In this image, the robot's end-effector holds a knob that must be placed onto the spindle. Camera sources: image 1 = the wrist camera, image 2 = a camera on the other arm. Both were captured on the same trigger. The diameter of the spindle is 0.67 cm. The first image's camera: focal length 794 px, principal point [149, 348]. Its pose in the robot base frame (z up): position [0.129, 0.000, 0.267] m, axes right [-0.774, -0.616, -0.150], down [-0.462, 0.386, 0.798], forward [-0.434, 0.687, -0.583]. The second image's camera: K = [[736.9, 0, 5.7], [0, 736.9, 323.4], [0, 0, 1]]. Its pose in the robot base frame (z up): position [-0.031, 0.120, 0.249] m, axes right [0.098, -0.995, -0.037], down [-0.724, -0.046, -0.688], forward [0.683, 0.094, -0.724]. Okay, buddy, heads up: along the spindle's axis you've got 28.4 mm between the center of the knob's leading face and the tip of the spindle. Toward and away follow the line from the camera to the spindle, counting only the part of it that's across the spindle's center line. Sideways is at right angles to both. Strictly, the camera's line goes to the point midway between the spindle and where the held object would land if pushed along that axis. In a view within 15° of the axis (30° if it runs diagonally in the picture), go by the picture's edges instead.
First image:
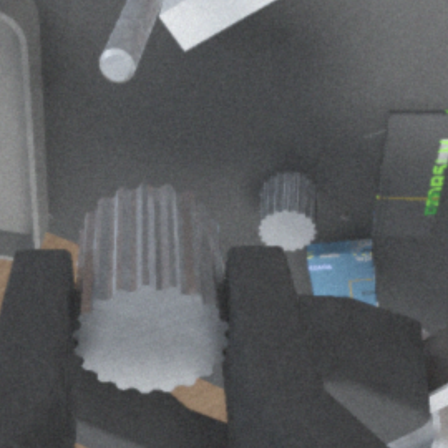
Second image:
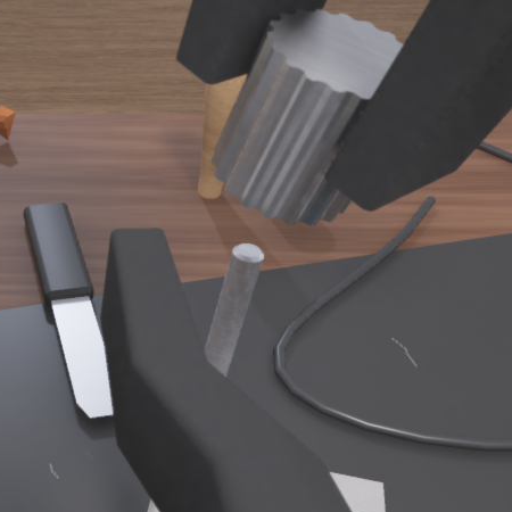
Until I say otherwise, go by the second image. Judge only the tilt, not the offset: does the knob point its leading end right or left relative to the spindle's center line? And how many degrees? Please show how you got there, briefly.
Leading end at [279, 177]
20 mm back along its center line: [335, 74]
If it were straight, that would be at [314, 62]
The difference has a component of 23.0 px right
At about 6.92 px/mm, that's 23.0 / 6.92 = 3.3 mm
Its rear end leans asin(3.3 / 20) = 9° that way, so its leading end points left
Answer: left, 9 degrees

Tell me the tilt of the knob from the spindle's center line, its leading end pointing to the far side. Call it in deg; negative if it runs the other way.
6

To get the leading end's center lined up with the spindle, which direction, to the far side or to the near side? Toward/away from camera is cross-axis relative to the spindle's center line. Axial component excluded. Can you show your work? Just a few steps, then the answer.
The second image: leading end at [279, 177], spindle at [249, 250]
The first image: leading end at [149, 240], spindle at [116, 68]
Let g be the gap along the axis, d the offset away from the second image's camera, and s the offset to the right in the second image
s ≈ 1.4 mm
In the second image it looks 13.3 mm out along the axis: 0.84 g + 0.55 d = 13.3
In the first image it looks 16.8 mm across the axis (right is positive): -0.83 d + 0.56 s = 16.8
Solving: g = 28.5 mm, d = -19.3 mm
Answer: far side
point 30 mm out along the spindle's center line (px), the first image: [75, 162]
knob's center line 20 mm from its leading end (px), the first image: [151, 325]
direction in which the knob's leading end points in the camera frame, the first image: [-0.01, -0.74, 0.67]
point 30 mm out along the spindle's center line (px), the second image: [287, 120]
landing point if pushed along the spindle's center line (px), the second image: [240, 303]
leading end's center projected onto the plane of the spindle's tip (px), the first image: [177, 147]
